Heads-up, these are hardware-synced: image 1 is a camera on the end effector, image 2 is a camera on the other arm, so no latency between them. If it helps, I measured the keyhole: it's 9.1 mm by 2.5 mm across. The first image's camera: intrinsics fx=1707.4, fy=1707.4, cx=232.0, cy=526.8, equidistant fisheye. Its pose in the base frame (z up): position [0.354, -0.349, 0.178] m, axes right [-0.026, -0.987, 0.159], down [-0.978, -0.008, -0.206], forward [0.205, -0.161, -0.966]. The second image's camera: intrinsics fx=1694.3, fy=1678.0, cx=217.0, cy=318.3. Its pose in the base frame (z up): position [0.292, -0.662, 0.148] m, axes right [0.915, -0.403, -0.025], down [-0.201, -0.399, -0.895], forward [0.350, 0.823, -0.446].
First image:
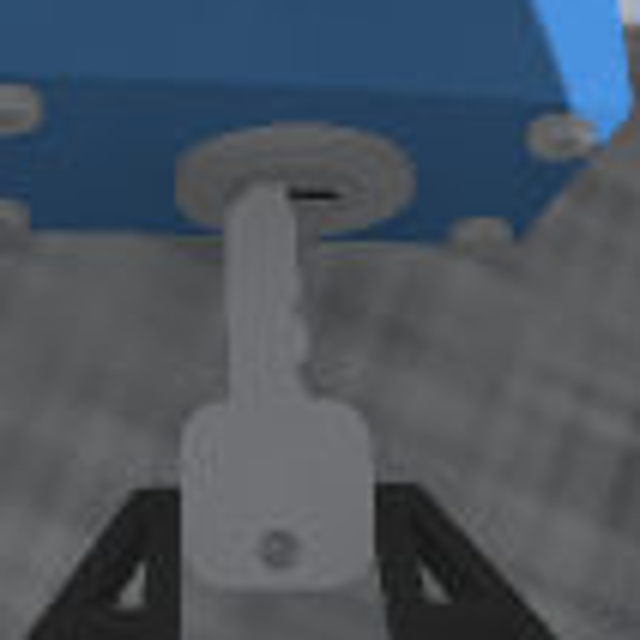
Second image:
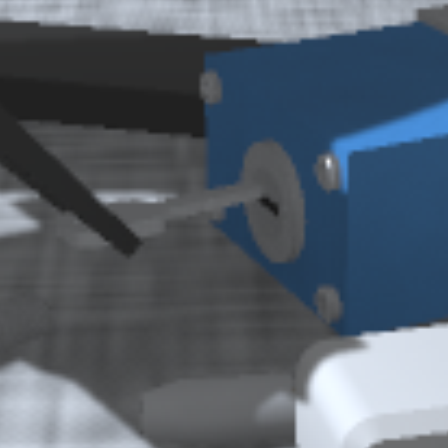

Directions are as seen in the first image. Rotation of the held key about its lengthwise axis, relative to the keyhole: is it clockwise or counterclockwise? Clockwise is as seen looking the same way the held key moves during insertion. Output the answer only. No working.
counterclockwise
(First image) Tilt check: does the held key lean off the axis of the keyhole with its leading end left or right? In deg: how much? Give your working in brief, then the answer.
Leading end at (269, 187)
30 mm back along its center line: (276, 479)
If it were straight, that would be at (279, 477)
The difference has a component of 2.3 px left
At about 10.43 px/mm, that's 2.3 / 10.43 = 0.2 mm
Its back end leans asin(0.2 / 30) = 0° that way
Final answer: 0°
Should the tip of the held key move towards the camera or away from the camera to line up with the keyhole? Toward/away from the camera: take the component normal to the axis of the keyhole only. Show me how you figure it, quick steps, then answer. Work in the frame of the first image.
The first image: leading end at (269, 187), keyhole at (294, 194)
The second image: leading end at (260, 189), keyhole at (267, 203)
Let g be the gap along the axis, d the offset away from the first image's camera, and s the offset to the right in the first image
s ≈ -2.5 mm
In the first image it looks -0.7 mm out along the axis: 0.92 g + 0.39 d = -0.7
In the second image it looks -2.9 mm across the axis (down is positive): 0.97 d + 0.23 s = -2.9
Solving: g = 0.3 mm, d = -2.4 mm
Final answer: away
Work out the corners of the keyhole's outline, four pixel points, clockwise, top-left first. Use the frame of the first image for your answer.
(252, 187), (340, 191), (334, 201), (247, 197)
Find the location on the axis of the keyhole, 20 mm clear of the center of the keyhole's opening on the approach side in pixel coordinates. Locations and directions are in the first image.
(301, 381)
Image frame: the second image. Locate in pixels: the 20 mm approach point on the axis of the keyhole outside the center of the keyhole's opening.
(173, 221)
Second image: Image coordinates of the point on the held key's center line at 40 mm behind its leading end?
(69, 232)
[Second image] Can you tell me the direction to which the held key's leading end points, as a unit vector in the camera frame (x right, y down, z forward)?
[0.91, -0.23, 0.34]
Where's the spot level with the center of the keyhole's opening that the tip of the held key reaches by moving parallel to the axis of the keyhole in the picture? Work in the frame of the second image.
(261, 189)
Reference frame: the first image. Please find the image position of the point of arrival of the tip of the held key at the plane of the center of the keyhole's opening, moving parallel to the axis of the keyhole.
(269, 186)
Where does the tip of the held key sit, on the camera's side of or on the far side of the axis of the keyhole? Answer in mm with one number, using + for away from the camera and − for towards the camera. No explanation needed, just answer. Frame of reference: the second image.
1.9
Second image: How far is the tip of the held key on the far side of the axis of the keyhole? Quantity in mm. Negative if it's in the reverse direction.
1.9
